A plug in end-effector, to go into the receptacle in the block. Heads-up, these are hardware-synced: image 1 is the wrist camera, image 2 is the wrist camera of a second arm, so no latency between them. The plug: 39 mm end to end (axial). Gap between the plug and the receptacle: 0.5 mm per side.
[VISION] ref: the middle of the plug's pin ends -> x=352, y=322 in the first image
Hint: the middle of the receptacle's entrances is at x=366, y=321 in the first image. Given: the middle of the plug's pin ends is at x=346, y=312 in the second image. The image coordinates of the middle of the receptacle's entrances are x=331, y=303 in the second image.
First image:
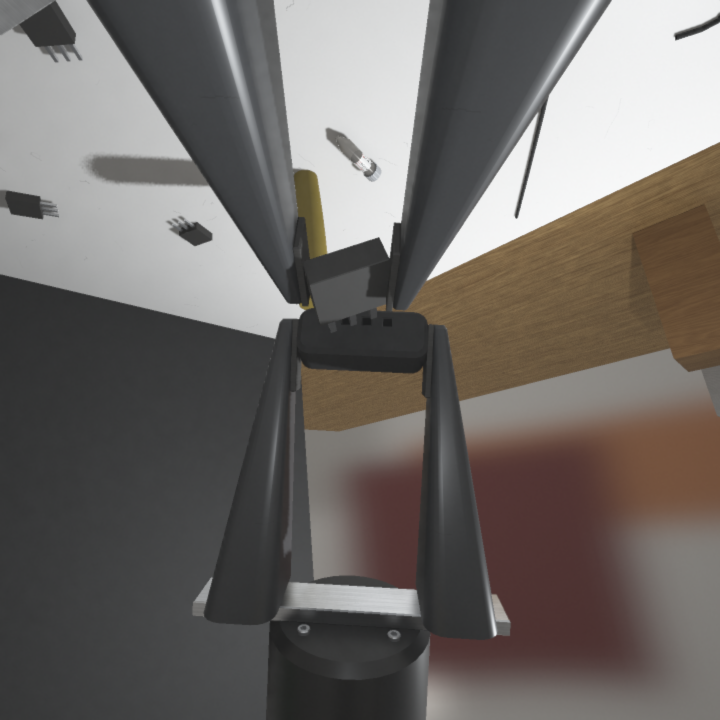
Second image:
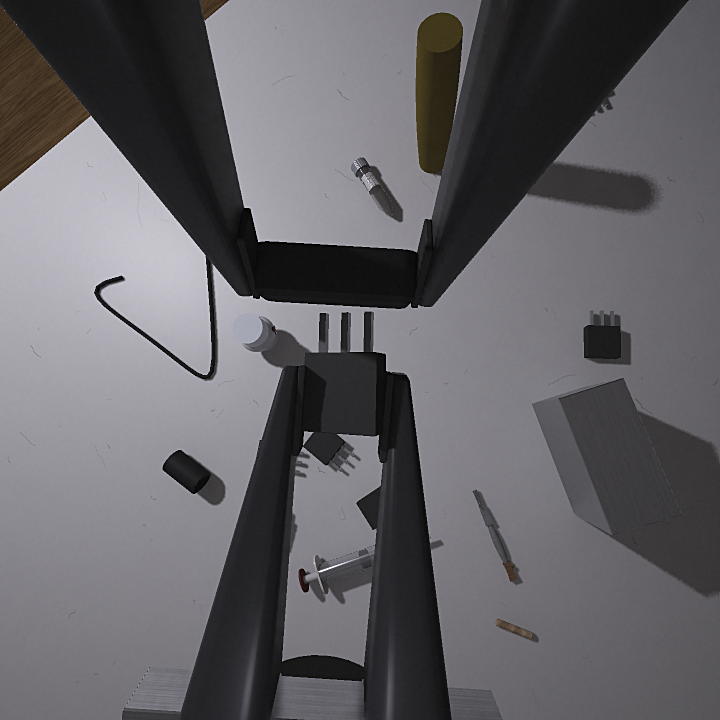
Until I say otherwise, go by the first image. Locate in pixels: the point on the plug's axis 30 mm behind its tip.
x=347, y=277
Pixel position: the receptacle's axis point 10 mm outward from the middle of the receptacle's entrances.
x=367, y=307
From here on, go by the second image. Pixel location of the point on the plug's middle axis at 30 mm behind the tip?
x=344, y=404
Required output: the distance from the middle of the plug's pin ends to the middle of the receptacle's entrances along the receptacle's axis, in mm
3.0 mm
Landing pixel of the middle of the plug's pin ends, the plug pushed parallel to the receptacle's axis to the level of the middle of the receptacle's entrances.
x=346, y=303
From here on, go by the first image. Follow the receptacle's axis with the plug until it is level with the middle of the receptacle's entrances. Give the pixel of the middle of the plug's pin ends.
x=353, y=326
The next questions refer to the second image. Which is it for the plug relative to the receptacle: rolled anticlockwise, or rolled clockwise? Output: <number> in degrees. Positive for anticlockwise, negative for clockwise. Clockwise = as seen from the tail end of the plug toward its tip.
23
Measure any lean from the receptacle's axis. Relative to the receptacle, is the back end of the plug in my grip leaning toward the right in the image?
Yes
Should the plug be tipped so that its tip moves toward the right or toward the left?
Its tip should move toward the right.
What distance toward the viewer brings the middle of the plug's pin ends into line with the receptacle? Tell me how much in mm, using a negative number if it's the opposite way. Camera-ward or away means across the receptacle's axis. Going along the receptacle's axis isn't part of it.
-2.9
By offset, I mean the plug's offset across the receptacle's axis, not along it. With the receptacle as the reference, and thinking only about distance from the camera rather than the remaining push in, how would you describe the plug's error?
Closer to the camera than the target
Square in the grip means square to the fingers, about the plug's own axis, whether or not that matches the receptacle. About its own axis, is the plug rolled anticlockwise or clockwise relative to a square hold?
anticlockwise
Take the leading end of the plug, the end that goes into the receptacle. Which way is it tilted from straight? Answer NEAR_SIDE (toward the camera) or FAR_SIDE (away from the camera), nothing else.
FAR_SIDE
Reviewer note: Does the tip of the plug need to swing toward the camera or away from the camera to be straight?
The tip needs to swing 3° toward the camera.
